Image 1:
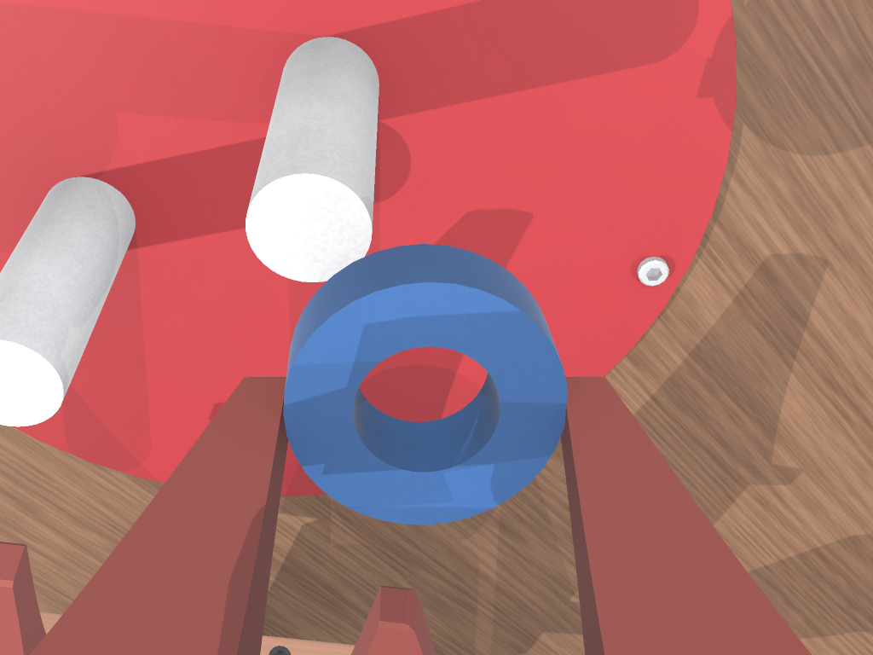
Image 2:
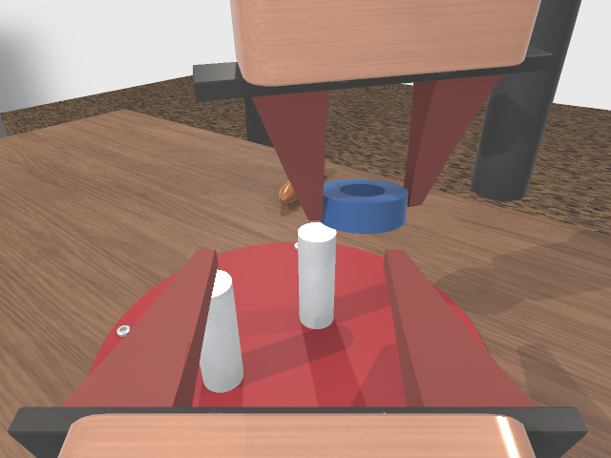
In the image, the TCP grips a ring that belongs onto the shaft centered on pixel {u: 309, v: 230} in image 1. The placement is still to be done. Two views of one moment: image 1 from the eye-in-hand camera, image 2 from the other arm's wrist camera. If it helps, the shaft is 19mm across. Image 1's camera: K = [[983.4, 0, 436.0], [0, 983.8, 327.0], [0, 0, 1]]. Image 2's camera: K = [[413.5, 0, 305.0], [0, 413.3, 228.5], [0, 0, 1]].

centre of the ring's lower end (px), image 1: (421, 364)
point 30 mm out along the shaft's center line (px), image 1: (290, 352)
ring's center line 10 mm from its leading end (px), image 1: (425, 400)
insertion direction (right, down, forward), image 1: [-0.03, -0.59, 0.80]
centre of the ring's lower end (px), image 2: (361, 217)
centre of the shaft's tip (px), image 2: (317, 231)
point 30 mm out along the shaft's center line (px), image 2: (317, 175)
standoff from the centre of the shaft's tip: 14 mm
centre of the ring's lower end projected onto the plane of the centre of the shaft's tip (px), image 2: (359, 243)
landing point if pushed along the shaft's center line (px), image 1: (420, 310)

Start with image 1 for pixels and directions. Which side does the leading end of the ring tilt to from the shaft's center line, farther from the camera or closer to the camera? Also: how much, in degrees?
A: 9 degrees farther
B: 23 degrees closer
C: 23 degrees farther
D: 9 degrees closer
A

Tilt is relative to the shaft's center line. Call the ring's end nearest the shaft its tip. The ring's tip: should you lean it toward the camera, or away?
toward

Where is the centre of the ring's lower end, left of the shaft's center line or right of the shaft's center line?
right

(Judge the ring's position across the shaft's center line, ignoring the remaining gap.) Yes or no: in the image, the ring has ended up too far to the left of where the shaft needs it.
No

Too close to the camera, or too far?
Too far.

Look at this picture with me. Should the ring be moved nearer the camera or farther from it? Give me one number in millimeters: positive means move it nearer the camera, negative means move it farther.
+14 mm

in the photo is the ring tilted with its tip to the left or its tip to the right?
left
